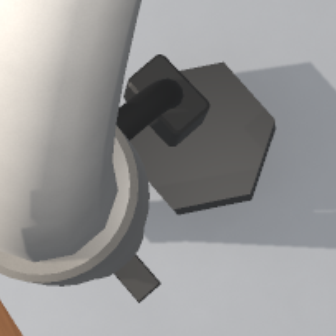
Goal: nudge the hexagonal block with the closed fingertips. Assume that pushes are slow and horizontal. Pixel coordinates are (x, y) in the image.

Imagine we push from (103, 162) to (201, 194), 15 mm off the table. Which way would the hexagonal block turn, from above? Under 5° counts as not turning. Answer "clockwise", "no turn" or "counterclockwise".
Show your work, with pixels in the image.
In the image, it goes mostly right.
The center of mass is at (200, 139).
The push's line passes below the center of mass.
Pushing right, below the center of mass, turns it counterclockwise.
Answer: counterclockwise
